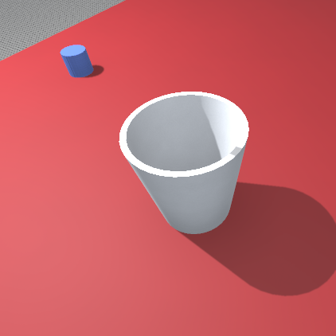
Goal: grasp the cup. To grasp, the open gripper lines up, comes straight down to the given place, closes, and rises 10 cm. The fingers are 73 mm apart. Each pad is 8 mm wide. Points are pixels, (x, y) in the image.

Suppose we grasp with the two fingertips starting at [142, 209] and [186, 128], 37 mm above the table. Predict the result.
It's held firmly, and lifts cleanly.
